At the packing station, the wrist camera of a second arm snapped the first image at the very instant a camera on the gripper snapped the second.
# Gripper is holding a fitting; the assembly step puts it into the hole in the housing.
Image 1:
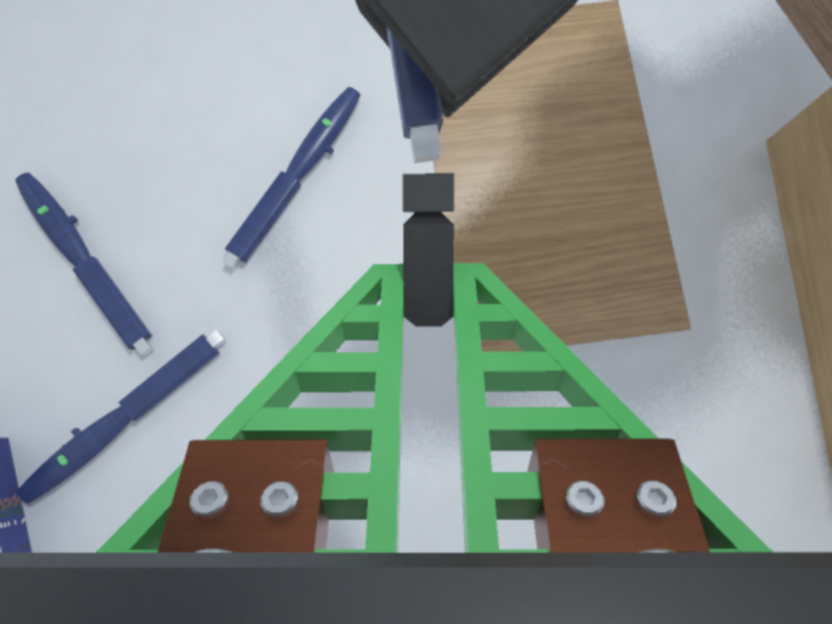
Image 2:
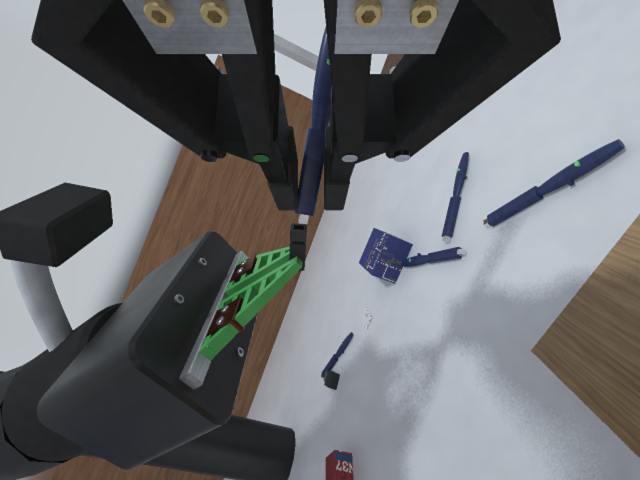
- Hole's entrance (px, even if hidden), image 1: [427, 175]
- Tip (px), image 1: [427, 159]
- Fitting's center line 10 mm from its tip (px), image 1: [417, 96]
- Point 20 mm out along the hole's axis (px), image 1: [427, 41]
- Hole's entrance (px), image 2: [298, 227]
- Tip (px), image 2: [302, 222]
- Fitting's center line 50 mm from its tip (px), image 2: [321, 112]
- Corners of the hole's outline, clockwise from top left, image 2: [294, 224], [304, 225], [303, 229], [293, 229]
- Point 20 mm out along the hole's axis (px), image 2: [300, 187]
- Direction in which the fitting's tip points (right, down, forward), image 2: [-0.18, 0.93, 0.31]
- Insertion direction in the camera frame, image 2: [-0.07, 0.89, 0.45]
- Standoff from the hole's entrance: 2.6 mm
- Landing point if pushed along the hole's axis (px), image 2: [302, 227]
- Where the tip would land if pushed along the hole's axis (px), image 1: [427, 175]
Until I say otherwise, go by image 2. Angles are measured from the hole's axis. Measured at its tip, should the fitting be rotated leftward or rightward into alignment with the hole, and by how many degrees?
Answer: Rightward, 7°
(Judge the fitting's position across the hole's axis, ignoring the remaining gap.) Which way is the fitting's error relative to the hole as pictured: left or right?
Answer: Right
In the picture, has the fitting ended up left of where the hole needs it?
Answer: No
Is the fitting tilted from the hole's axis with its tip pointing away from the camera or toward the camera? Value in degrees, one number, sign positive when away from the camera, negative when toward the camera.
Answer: -8
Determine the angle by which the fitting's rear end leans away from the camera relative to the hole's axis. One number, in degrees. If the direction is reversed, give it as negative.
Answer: 8
